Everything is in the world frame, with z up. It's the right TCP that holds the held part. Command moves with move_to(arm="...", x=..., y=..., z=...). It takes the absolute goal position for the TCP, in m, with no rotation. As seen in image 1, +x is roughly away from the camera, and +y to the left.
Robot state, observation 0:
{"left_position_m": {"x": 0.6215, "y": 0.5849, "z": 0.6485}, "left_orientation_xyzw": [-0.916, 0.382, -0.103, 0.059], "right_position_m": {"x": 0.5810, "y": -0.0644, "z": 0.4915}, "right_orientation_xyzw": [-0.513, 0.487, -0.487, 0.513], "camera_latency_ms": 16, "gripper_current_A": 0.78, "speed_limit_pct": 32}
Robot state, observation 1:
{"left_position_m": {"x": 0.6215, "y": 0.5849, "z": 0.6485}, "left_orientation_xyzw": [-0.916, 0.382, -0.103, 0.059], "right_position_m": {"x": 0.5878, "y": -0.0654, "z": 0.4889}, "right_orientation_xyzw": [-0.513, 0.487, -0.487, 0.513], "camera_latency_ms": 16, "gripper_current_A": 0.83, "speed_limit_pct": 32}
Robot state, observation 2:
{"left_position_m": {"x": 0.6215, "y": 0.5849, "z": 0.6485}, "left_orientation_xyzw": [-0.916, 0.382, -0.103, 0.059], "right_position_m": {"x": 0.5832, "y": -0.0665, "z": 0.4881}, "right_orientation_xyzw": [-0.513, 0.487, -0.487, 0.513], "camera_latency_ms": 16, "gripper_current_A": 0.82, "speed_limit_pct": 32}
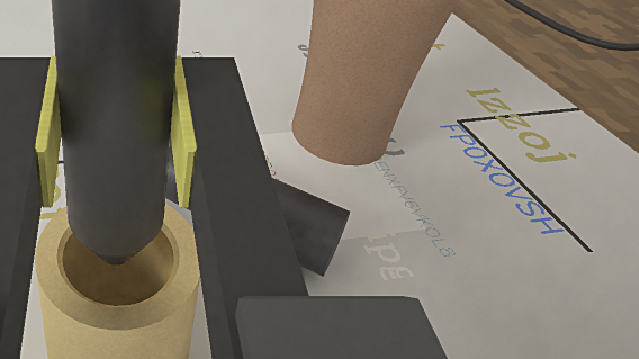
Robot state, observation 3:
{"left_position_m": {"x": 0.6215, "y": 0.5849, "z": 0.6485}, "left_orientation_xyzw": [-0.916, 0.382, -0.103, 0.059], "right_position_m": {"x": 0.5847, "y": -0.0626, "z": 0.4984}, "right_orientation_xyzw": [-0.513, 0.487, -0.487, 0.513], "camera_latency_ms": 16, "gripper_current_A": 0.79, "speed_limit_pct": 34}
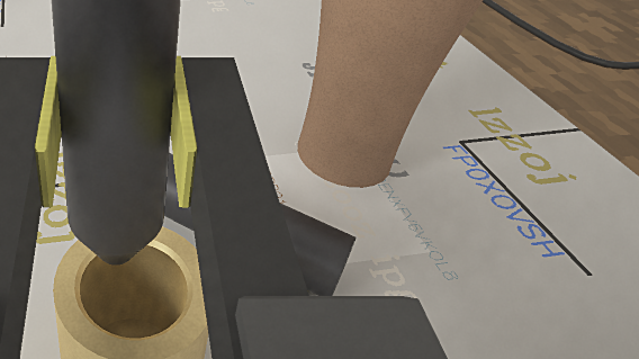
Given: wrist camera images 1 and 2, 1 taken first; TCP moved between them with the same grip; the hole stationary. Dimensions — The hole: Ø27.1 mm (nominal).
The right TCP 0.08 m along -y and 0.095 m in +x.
move_to(arm="right", x=0.6797, y=-0.1426, z=0.4984)
